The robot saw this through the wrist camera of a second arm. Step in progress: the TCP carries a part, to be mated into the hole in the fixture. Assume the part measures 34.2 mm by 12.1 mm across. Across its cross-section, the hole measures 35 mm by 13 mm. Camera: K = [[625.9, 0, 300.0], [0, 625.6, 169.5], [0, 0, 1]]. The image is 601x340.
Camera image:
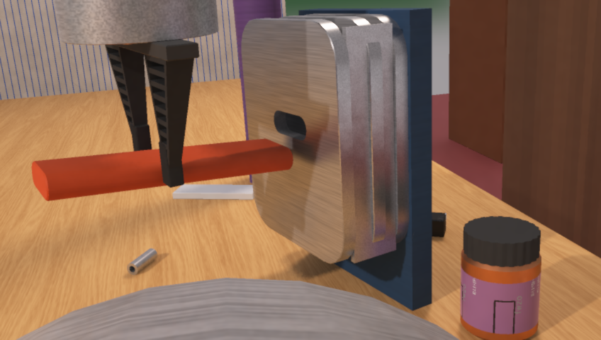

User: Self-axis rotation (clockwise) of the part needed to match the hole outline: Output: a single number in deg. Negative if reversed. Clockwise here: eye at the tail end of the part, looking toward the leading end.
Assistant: -2

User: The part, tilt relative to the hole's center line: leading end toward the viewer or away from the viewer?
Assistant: away

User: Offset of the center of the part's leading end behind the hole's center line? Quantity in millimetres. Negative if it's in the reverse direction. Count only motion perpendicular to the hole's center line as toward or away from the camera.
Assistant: 6.9

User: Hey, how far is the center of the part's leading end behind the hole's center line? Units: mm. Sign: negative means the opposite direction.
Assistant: 6.9

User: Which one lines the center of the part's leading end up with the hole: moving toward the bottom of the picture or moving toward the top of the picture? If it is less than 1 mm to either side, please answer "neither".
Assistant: up

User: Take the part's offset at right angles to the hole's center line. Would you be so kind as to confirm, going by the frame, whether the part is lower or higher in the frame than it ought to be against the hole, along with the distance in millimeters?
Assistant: Lower, 13.9 mm

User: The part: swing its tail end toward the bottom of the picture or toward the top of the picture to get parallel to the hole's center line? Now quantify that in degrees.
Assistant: 5° down

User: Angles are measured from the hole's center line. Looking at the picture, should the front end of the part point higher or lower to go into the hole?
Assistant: higher

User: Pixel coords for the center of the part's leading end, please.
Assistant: (277, 153)

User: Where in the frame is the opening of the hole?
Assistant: (289, 125)

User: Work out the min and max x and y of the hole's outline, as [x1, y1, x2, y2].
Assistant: [273, 110, 306, 140]

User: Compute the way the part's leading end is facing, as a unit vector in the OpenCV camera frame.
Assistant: [0.84, -0.11, 0.52]

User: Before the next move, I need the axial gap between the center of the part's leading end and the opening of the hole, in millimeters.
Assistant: 7.0

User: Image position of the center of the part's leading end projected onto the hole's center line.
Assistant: (278, 127)

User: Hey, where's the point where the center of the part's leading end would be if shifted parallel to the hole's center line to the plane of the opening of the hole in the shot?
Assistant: (288, 151)
